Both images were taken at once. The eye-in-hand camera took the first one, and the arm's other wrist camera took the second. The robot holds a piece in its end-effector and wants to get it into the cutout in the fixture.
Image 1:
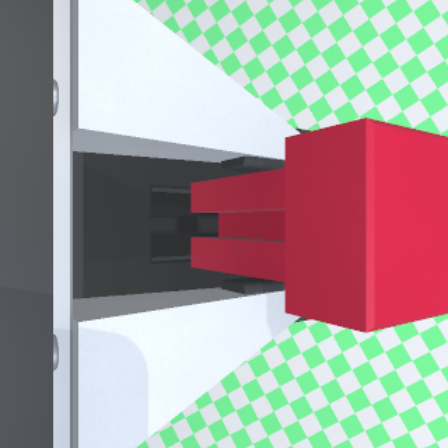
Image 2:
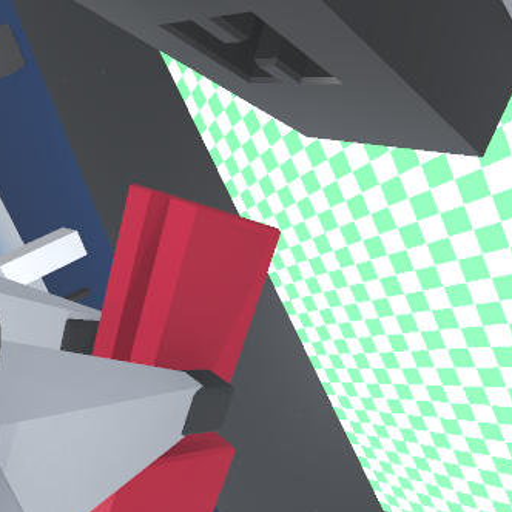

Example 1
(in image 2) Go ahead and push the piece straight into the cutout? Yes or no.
Yes. It's lined up and straight, so push it straight in.

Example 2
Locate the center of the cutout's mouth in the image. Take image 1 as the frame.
(188,224)

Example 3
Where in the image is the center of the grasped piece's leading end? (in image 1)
(228,225)

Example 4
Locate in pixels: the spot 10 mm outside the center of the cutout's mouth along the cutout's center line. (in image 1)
(200,224)

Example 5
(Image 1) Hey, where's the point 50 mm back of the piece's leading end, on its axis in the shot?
(328,225)

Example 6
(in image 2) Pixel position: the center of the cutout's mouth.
(250,54)

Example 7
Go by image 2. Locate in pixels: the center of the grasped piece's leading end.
(206,205)

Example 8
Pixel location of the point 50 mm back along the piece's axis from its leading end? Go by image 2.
(152,398)

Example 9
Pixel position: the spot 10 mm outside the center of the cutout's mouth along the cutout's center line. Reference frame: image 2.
(235,107)

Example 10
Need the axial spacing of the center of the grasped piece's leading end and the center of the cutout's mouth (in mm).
30.6 mm

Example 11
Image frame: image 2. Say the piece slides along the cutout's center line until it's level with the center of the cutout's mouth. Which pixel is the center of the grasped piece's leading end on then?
(249,54)

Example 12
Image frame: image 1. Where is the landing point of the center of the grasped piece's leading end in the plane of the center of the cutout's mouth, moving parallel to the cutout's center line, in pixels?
(189,225)
